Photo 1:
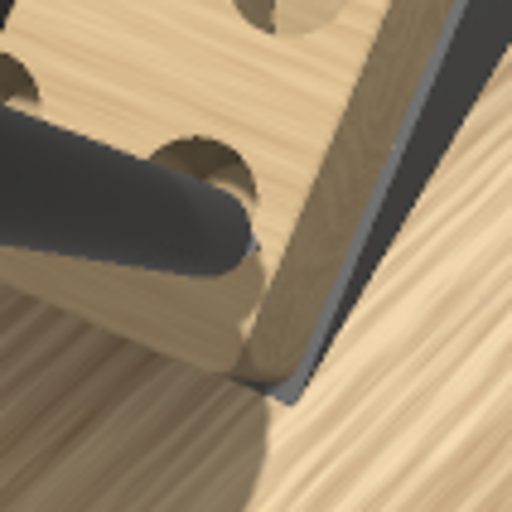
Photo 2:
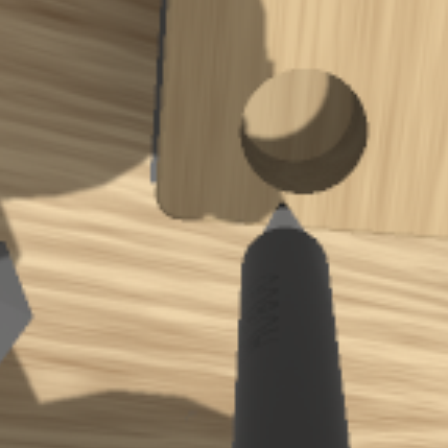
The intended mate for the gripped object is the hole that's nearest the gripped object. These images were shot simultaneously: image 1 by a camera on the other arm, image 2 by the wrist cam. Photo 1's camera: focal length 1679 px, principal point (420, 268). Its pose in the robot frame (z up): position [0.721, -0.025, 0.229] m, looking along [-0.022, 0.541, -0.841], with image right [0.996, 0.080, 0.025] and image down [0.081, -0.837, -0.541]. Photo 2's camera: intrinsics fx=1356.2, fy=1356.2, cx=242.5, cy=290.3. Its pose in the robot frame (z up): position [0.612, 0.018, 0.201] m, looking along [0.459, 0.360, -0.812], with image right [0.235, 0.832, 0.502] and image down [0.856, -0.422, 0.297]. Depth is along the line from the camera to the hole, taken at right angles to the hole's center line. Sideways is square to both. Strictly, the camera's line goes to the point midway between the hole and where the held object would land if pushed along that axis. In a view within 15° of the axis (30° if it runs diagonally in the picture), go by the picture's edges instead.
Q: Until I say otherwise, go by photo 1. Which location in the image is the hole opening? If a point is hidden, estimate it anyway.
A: (192, 202)
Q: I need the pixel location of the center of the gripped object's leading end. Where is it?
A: (256, 246)
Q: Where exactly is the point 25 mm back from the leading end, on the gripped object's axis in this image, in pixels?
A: (208, 233)
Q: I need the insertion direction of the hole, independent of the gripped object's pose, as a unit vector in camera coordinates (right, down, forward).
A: [0.19, 0.10, 0.98]
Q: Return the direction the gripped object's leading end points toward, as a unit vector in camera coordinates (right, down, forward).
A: [0.14, 0.05, 0.99]
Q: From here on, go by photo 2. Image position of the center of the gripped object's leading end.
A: (282, 205)
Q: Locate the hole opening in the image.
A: (304, 132)
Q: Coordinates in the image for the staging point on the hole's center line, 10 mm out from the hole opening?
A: (308, 146)
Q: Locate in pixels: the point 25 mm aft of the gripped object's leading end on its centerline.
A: (284, 265)
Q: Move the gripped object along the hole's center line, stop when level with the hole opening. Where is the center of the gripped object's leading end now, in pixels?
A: (282, 204)
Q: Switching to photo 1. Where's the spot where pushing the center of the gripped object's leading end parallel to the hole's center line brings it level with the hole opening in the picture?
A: (257, 246)
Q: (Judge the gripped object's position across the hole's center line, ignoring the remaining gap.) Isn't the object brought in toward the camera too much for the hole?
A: Yes
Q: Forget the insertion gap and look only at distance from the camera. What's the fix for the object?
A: Move it away from the camera.
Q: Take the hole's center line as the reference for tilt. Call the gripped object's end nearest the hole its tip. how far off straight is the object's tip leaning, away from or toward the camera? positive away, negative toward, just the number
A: +4°
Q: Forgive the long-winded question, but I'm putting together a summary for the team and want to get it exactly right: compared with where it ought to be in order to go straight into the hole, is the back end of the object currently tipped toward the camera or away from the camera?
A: Toward
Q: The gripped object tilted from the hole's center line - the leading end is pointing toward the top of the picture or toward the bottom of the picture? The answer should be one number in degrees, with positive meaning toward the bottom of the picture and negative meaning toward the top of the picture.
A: -2
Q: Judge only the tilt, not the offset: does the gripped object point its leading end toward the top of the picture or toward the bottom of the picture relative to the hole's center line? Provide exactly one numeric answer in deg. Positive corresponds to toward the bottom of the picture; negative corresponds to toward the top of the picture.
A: -2
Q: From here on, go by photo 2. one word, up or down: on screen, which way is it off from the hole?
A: down
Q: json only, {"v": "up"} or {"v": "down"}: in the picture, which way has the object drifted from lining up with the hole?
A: {"v": "down"}
